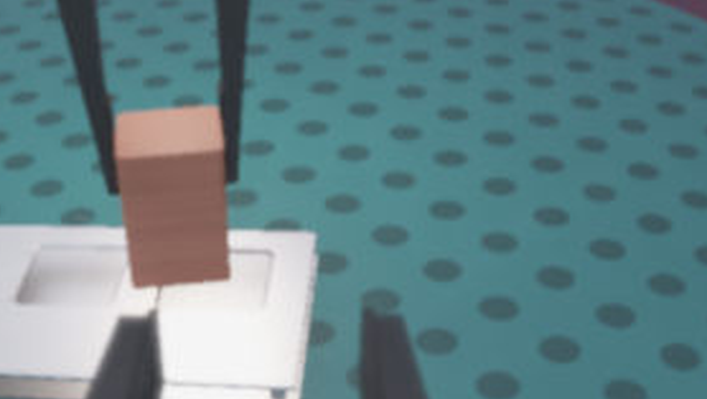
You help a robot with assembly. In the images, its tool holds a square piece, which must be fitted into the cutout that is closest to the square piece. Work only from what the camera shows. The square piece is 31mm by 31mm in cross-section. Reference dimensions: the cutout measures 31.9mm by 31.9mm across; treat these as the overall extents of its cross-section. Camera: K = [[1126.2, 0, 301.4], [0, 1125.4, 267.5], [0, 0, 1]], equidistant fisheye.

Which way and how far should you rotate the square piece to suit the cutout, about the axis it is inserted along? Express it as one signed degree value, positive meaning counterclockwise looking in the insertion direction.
-12.4°

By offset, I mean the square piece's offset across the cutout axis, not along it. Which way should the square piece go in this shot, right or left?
It should go right.

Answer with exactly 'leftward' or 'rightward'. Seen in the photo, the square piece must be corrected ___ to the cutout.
rightward

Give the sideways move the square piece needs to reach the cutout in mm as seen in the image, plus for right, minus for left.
+10.6 mm

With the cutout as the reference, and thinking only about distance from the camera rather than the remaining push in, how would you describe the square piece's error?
Further from the camera than the target
